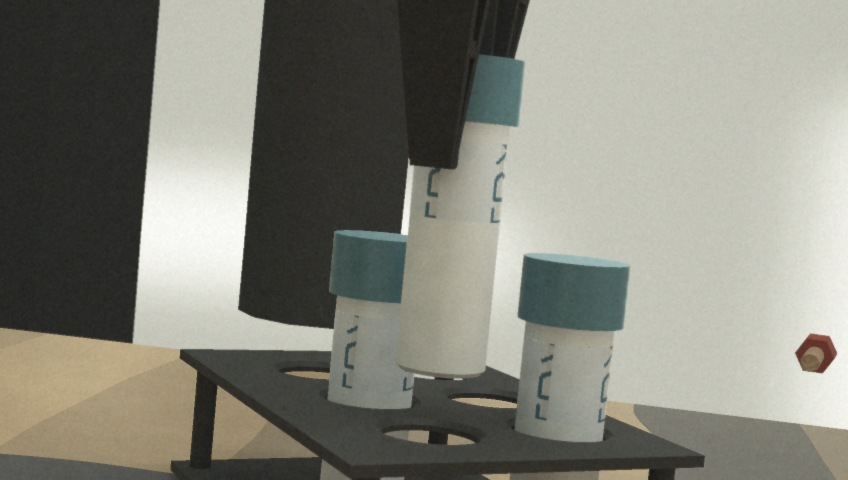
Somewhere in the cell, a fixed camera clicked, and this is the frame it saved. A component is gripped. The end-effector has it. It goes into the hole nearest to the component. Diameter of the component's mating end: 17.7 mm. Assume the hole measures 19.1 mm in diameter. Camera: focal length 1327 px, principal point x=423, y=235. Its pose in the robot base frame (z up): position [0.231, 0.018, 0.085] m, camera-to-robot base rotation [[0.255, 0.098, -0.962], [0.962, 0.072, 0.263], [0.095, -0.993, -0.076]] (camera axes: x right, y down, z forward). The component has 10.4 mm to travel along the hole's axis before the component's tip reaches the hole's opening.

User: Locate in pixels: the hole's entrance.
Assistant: x=430, y=430

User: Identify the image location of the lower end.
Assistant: x=439, y=370

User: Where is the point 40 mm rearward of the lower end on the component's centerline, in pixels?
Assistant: x=459, y=166

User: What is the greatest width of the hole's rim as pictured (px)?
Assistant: 99 px

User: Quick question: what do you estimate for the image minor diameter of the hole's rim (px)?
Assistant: 22 px

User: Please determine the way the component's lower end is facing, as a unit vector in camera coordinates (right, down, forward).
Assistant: [-0.10, 0.99, 0.08]

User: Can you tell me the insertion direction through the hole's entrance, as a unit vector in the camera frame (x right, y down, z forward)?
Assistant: [-0.10, 0.99, 0.08]

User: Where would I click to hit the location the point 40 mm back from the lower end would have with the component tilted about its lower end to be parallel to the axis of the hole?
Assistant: x=459, y=166

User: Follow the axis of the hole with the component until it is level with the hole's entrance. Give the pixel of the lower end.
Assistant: x=434, y=422

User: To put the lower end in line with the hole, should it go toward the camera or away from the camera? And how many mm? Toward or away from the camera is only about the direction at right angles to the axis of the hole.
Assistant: toward, 7 mm

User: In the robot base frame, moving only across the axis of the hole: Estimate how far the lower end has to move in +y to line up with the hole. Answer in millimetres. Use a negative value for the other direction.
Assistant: -3

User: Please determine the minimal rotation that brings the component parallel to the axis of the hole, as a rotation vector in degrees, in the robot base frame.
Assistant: [0, 0, 0]

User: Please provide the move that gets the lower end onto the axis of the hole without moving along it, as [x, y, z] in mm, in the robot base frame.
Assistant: [6.9, -2.7, 0.0]

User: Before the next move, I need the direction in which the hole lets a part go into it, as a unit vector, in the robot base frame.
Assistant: [0.00, 0.00, -1.00]

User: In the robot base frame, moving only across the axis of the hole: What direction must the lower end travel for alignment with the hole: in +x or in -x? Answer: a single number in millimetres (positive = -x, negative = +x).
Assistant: -7

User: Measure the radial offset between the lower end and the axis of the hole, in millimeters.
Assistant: 7 mm
